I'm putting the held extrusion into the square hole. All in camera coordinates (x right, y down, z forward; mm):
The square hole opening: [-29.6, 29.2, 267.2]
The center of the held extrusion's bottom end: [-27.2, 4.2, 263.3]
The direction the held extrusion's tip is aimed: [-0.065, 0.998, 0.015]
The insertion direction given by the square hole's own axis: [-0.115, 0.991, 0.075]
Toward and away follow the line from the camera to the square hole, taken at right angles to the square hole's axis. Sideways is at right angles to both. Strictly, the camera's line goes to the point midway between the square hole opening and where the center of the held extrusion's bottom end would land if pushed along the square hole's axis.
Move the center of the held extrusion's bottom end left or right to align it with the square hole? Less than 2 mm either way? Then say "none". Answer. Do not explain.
none
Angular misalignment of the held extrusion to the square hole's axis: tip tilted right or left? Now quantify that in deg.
Right, 3 degrees
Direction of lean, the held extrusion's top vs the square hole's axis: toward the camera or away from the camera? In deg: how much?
Away, 4 degrees
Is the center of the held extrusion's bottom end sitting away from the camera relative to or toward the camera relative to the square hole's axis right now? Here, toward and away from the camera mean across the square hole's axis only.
Toward
